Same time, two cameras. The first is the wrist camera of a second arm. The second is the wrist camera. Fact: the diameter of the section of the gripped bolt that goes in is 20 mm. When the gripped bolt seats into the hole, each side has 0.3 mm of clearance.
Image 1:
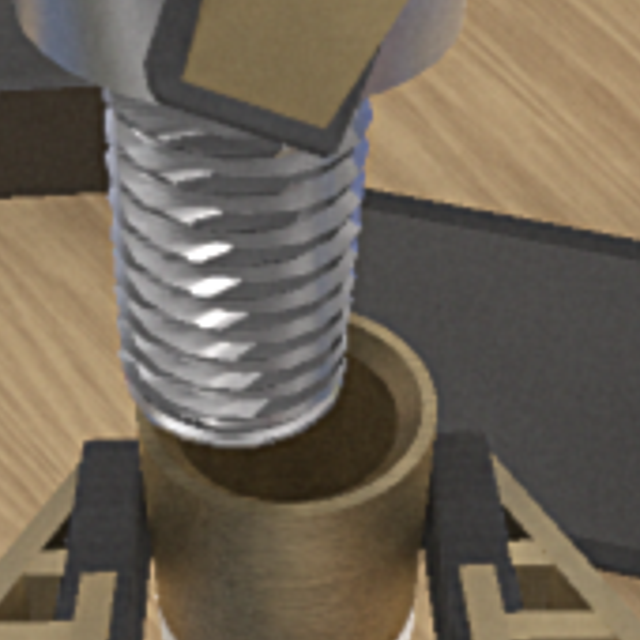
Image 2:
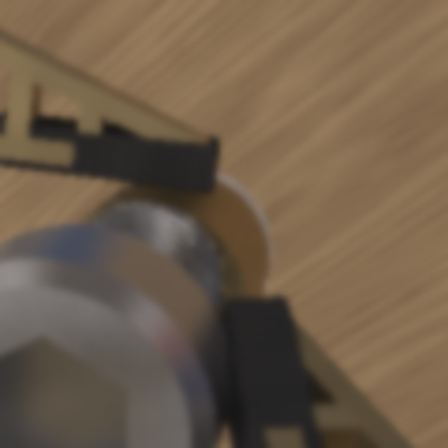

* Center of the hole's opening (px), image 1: (286, 401)
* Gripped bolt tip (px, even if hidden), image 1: (232, 372)
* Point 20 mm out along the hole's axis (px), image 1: (286, 222)
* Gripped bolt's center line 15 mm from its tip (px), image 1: (235, 236)
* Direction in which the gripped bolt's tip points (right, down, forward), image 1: [-0.04, 0.69, 0.72]
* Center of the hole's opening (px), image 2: (142, 304)
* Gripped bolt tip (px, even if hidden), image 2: (146, 275)
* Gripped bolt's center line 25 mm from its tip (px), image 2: (104, 338)
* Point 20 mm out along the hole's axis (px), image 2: (108, 348)
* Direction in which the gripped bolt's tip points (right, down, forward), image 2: [0.25, -0.29, 0.92]
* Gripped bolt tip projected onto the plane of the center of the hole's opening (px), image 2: (151, 270)
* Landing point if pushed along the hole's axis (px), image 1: (233, 397)
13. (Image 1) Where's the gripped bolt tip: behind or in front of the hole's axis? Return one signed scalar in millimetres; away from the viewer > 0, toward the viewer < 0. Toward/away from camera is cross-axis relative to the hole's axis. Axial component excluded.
0.6
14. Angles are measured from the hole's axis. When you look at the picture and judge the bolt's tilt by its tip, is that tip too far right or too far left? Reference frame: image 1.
The tip is too far left.
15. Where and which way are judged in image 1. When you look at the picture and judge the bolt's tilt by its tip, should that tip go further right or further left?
The tip should go further right.
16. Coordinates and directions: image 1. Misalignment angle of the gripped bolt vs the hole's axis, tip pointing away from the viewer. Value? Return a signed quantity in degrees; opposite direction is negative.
-1
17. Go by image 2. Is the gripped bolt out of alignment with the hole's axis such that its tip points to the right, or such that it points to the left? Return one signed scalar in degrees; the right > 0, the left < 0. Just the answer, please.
-1
